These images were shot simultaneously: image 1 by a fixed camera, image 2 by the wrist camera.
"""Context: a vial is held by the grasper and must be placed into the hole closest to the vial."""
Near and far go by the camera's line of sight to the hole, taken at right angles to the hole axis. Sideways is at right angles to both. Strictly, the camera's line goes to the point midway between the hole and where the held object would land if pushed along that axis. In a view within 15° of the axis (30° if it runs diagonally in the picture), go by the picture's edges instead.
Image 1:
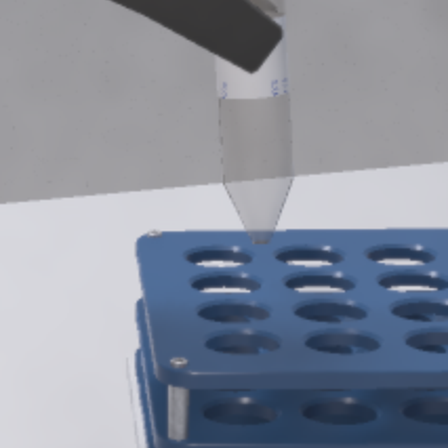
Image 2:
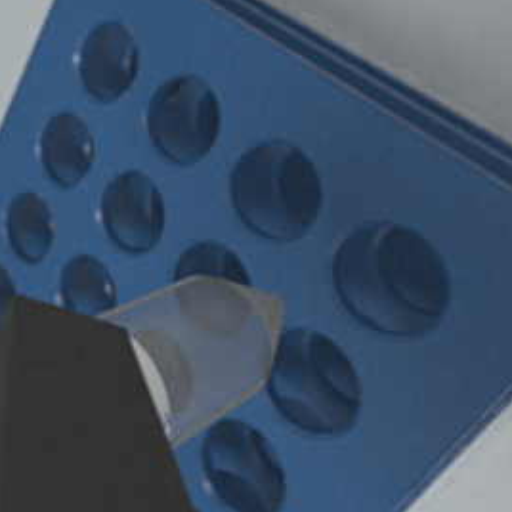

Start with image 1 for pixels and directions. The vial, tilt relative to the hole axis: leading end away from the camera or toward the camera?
toward
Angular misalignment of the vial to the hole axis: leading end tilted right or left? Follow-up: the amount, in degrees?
right, 4°
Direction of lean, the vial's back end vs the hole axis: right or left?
left
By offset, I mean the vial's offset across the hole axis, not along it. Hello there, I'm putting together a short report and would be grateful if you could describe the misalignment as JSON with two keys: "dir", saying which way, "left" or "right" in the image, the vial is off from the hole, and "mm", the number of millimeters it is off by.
{"dir": "right", "mm": 4}
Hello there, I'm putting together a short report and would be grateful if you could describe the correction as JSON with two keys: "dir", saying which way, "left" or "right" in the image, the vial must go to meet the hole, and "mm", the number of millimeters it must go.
{"dir": "left", "mm": 4}
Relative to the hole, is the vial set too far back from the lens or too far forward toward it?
Too far back from the lens, 6 mm.
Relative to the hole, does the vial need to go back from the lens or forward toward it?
Forward toward the lens, 6 mm.
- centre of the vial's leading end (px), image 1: [261, 242]
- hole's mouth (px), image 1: [242, 341]
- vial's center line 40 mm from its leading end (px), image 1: [252, 84]
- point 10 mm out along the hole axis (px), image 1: [242, 303]
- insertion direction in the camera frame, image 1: [0.03, 0.95, 0.32]
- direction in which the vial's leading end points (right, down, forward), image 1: [0.09, 0.97, 0.23]
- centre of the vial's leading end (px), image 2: [271, 307]
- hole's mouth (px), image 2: [383, 280]
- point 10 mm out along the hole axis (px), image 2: [357, 289]
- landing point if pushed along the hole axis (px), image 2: [343, 284]
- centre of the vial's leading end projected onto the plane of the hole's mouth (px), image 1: [259, 334]
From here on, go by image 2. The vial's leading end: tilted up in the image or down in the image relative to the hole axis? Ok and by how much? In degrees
up, 6°
